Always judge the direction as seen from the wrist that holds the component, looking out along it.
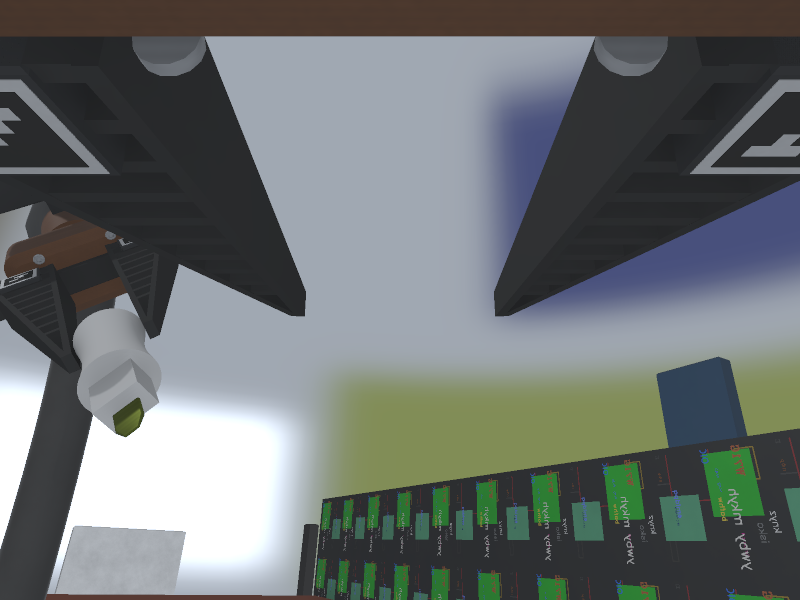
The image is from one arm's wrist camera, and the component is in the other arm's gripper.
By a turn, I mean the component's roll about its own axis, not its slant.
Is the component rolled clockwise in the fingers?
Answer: yes
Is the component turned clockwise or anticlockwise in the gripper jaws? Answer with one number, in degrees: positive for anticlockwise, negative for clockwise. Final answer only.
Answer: -15
